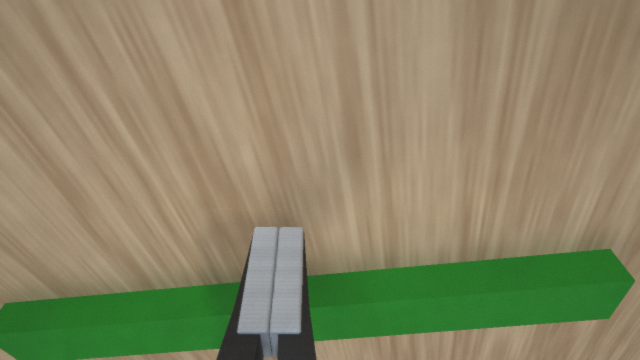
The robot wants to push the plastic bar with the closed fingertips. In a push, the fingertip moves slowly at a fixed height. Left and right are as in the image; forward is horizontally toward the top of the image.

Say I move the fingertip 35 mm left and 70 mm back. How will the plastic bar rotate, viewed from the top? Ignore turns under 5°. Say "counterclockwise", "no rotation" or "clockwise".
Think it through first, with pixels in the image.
The push goes from (280, 241) to (214, 345).
In the image, it goes mostly down.
The center of mass is at (294, 310). Projected to the push's height, it's at (293, 317).
The push's line passes left of the center of mass.
Pushing down, left of the center of mass, turns it counterclockwise.
Answer: counterclockwise

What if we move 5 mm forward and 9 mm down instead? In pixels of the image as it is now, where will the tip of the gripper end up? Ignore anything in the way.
(280, 211)
